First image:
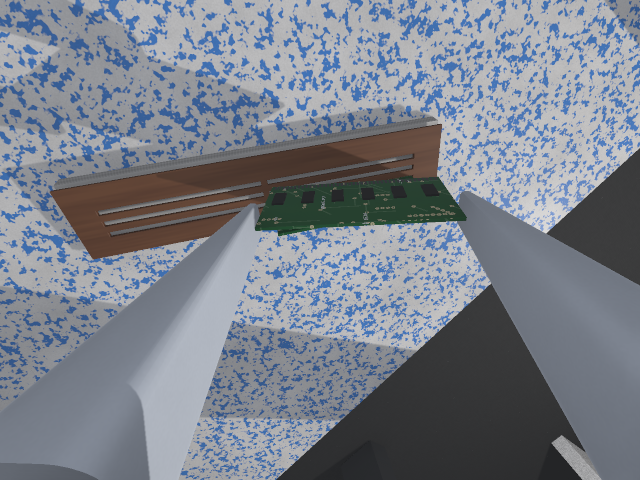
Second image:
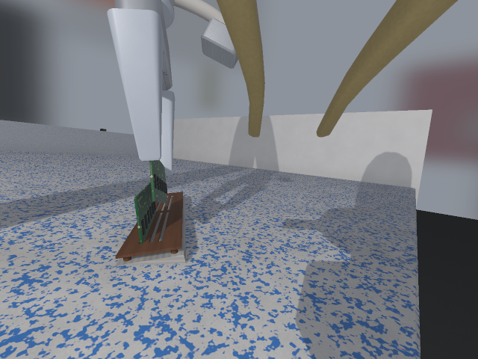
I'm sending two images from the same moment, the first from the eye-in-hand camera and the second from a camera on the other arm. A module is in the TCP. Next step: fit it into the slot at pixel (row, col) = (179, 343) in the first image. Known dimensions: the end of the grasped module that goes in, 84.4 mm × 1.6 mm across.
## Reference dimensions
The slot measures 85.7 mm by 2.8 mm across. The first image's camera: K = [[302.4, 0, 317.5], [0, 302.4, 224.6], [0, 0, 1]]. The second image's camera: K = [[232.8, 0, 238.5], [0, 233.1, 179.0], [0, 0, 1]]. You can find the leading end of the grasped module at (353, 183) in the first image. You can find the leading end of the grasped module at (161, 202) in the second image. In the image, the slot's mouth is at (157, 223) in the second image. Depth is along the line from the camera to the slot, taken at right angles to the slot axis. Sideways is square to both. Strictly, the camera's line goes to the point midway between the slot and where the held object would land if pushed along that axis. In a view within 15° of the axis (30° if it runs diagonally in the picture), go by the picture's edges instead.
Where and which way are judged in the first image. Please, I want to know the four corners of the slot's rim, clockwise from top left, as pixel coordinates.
(270, 191), (412, 164), (411, 169), (271, 195)

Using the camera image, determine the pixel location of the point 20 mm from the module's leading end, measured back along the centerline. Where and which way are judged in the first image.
(354, 201)

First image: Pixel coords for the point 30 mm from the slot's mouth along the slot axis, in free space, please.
(359, 202)

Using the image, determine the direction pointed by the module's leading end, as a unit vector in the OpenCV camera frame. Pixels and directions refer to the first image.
[0.06, -0.53, 0.84]

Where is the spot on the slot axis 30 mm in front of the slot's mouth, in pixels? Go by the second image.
(153, 191)

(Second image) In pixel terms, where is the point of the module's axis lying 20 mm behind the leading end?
(159, 180)

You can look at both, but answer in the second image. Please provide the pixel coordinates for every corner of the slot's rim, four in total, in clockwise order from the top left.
(160, 211), (162, 211), (152, 241), (148, 242)

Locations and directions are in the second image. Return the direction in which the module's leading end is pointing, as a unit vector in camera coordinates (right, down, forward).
[0.11, 0.99, -0.10]

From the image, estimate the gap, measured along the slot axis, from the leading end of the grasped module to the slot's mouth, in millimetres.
19.2

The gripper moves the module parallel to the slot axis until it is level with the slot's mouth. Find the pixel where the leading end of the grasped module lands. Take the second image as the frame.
(163, 222)

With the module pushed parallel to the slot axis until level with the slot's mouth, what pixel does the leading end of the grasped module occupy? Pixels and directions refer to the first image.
(343, 170)

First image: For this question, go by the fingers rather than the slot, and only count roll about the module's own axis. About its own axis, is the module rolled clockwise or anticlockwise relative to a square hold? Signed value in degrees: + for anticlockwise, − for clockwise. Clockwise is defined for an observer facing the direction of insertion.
0.0

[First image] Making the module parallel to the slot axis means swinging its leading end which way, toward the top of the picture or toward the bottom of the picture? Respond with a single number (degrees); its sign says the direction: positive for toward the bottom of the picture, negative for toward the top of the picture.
1.4

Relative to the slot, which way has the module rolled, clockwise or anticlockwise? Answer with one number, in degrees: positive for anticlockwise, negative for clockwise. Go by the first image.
-1.0

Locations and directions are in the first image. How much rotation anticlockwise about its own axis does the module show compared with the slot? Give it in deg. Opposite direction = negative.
-1.0

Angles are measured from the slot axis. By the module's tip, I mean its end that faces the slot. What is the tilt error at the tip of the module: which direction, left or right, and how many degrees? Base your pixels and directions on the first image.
Right, 14.4°

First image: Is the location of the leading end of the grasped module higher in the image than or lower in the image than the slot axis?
Higher

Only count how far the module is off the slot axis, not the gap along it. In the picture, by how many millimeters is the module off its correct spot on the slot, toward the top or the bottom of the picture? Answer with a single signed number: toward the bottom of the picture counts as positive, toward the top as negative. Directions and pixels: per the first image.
-5.9 mm
